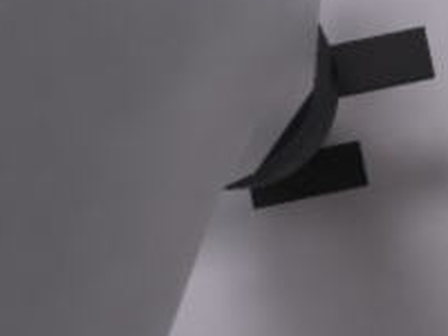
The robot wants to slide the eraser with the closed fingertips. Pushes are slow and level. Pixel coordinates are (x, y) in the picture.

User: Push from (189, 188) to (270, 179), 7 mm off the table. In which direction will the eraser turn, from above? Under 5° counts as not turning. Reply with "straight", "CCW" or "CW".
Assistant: straight

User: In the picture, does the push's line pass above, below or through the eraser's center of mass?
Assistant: Through it
